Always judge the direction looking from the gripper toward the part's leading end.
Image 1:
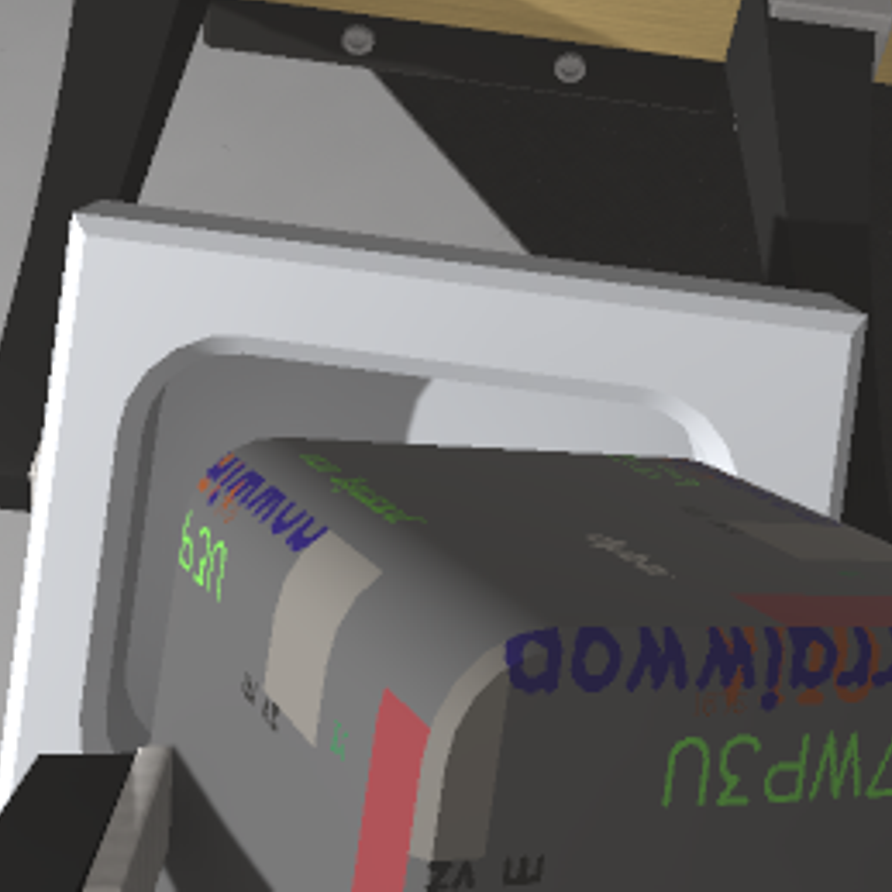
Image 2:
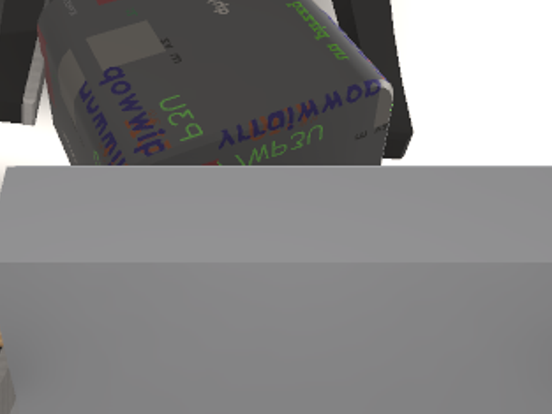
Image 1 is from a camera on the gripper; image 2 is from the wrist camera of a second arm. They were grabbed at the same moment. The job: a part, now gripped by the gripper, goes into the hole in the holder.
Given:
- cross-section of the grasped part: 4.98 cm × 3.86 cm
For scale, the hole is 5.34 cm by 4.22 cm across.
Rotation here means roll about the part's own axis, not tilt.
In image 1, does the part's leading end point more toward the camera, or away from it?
Away
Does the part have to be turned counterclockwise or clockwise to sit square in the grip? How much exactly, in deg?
9.3° counterclockwise
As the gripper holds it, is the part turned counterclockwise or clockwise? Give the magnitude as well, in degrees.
9.3° clockwise
